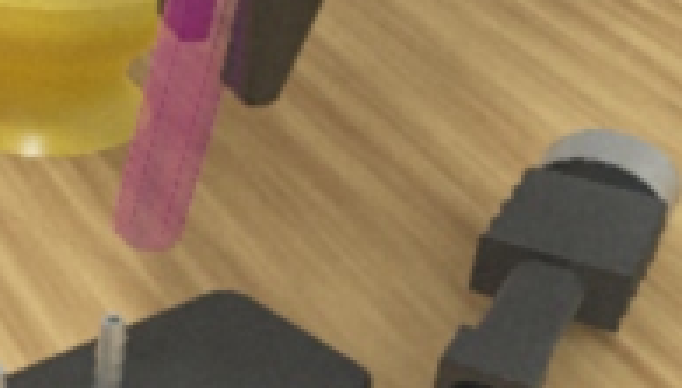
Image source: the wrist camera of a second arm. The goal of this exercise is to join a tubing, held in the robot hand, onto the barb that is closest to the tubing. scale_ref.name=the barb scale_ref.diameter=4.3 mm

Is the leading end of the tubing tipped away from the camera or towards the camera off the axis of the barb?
away
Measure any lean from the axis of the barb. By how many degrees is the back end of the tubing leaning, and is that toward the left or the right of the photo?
6.5°, toward the right.
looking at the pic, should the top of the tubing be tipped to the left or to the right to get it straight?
left
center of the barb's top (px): (113, 319)
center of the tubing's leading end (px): (146, 228)
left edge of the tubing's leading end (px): (112, 222)
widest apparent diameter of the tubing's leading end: 70 px
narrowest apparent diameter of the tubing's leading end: 48 px
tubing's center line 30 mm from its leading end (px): (191, 63)
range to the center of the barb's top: 26.7 cm
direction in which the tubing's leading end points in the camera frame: [-0.09, 0.68, 0.73]
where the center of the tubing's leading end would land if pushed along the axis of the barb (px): (137, 318)
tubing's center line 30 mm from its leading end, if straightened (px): (167, 29)
